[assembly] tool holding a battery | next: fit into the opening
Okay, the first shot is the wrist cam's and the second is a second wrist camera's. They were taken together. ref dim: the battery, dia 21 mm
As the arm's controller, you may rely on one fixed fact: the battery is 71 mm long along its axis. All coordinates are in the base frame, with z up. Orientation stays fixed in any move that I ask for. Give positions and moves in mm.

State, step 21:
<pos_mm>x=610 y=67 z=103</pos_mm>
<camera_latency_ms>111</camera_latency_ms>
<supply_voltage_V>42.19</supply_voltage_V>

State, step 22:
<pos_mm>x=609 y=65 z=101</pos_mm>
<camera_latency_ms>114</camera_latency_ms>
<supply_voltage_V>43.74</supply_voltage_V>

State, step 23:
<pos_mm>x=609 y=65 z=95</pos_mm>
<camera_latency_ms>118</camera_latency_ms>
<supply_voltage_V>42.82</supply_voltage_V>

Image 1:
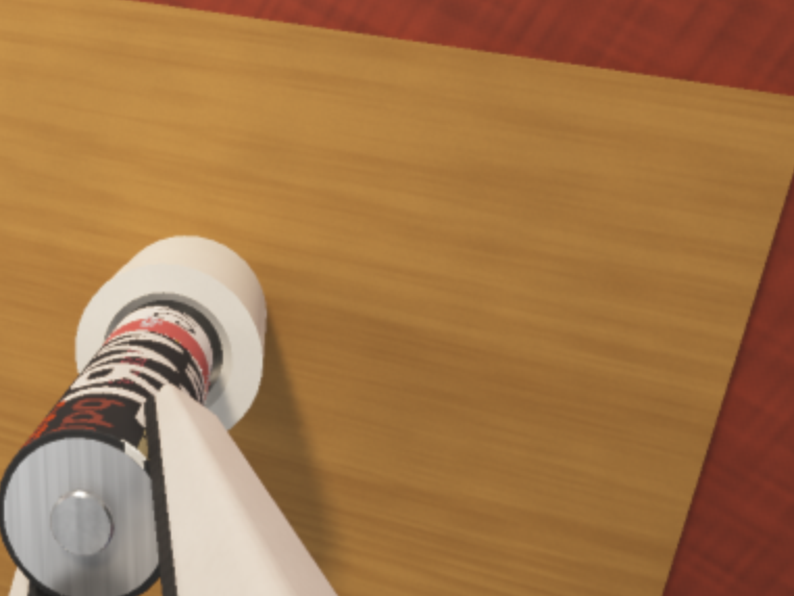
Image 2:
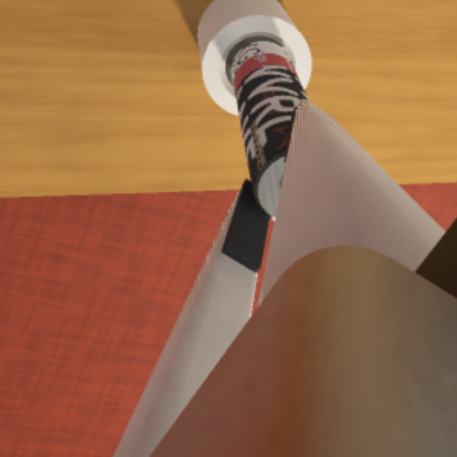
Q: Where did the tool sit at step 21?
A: x=610 y=67 z=103
